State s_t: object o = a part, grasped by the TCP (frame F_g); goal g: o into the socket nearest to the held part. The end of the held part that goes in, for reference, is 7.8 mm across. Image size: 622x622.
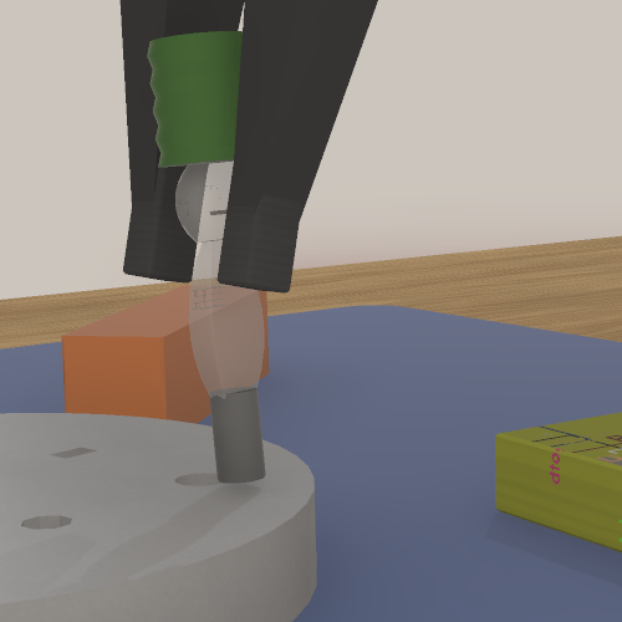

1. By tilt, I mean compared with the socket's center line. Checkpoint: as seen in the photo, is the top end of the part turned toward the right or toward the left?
left
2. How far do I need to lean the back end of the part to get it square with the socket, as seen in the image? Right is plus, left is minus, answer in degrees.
4°
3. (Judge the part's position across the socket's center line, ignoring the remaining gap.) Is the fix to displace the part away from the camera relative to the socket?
Yes
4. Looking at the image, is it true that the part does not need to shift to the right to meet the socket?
Yes
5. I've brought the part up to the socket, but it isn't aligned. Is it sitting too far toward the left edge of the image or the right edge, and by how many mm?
The right edge, 6.6 mm
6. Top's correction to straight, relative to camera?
4° toward the camera.
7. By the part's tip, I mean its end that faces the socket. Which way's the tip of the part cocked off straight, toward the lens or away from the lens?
Toward
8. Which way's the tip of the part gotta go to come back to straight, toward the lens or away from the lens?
Away
